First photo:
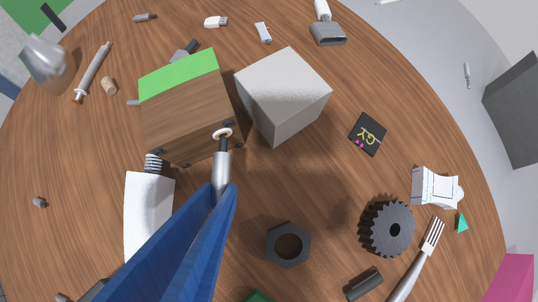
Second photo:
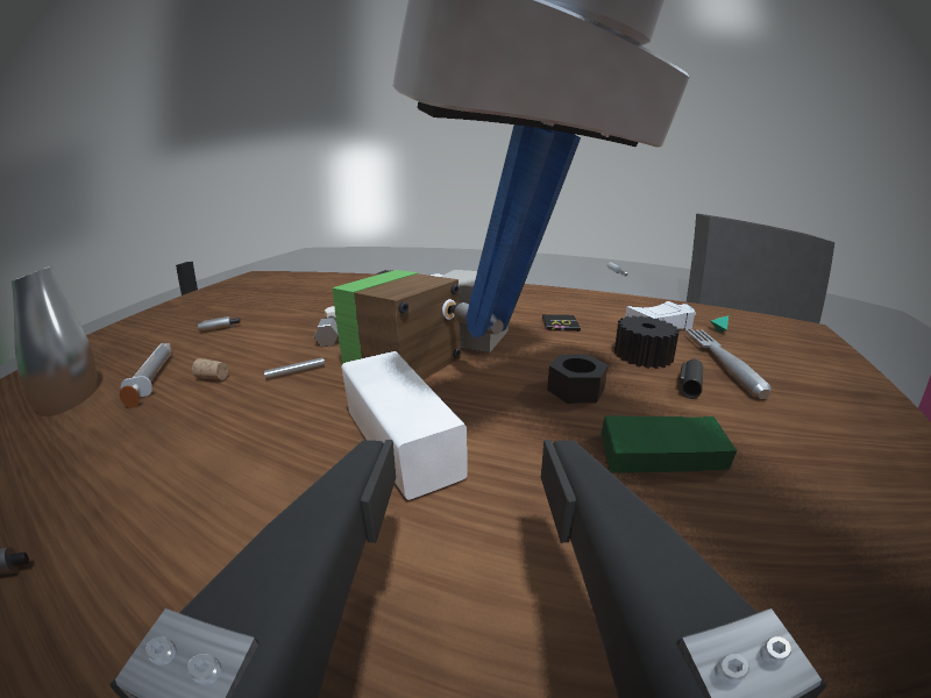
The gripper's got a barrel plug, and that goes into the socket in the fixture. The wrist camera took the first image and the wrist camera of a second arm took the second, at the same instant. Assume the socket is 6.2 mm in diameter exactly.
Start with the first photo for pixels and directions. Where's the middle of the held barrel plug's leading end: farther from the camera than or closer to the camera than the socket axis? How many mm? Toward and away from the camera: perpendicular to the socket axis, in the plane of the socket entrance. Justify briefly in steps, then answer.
The first photo: tip at [223, 137], socket at [223, 135]
The second photo: tip at [453, 308], socket at [450, 310]
Let g be the gap along the axis, d the offset away from the first photo's camera, and s the offset to the right in the first photo
s ≈ 0.0 mm
In the first photo it looks 1.7 mm out along the axis: 0.92 g + 0.38 d = 1.7
In the second photo it looks -1.5 mm across the axis (down is positive): 0.96 d - 0.29 s = -1.5
Solving: g = 2.5 mm, d = -1.6 mm
=> closer, 1.6 mm

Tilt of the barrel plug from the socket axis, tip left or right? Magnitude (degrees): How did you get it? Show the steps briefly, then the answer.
Tip at [223, 137]
30 mm back along its center line: [221, 184]
If it were straight, that would be at [239, 181]
The difference has a component of 18.2 px left
At about 1.64 px/mm, that's 18.2 / 1.64 = 11.1 mm
Its back end leans asin(11.1 / 30) = 22° that way, so its tip points right
=> right, 22 deg
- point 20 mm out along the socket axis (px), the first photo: [232, 163]
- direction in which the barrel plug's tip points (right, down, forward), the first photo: [0.00, -0.96, 0.28]
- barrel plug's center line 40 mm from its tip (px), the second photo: [489, 323]
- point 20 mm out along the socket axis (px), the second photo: [475, 315]
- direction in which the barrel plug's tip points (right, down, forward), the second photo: [-0.55, -0.30, 0.78]
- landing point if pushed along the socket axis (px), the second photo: [450, 307]
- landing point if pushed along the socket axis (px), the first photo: [222, 134]
